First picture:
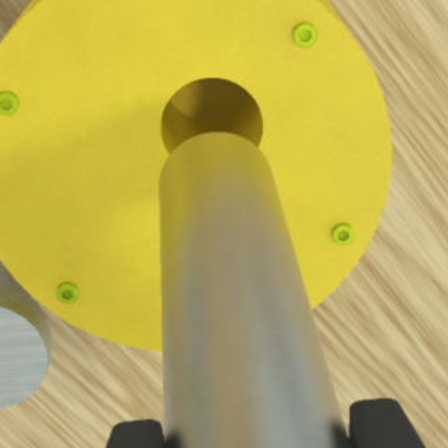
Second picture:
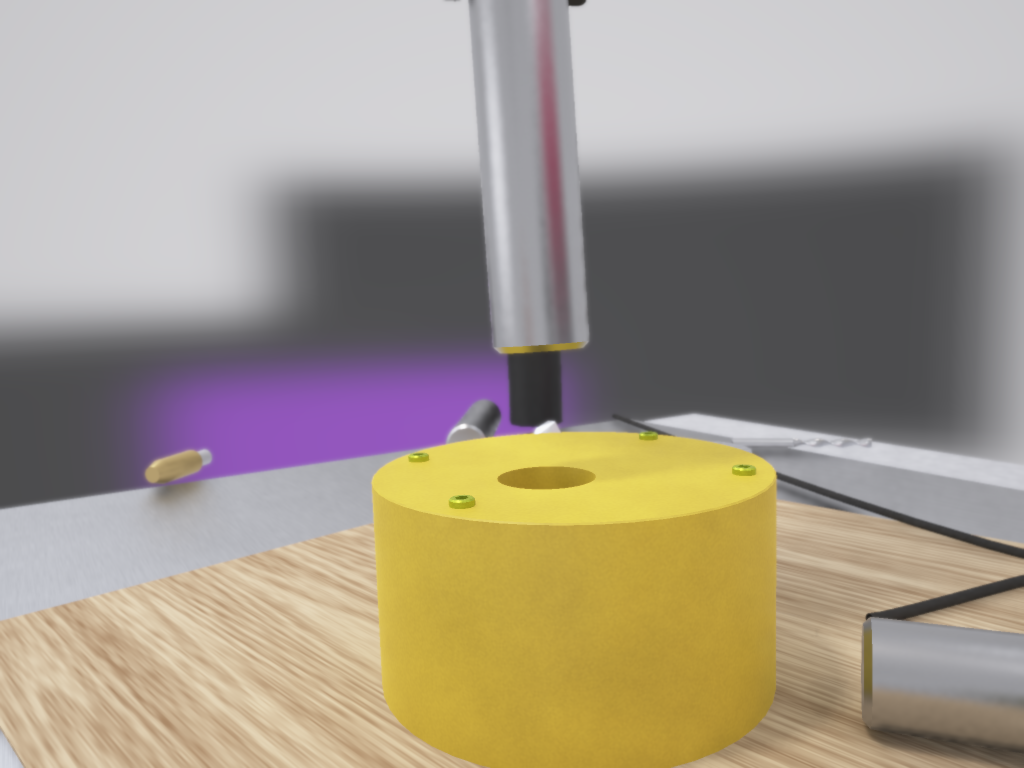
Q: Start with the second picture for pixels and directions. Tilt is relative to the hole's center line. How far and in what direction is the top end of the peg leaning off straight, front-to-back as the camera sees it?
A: 2° away from the camera
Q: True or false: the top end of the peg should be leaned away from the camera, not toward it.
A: False
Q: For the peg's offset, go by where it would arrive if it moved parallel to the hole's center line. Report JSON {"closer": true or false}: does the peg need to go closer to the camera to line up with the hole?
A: {"closer": true}
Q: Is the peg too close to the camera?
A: No.
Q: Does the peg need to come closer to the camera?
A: Yes.
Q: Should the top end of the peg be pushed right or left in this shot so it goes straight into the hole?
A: Right.
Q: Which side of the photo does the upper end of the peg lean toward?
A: The left.
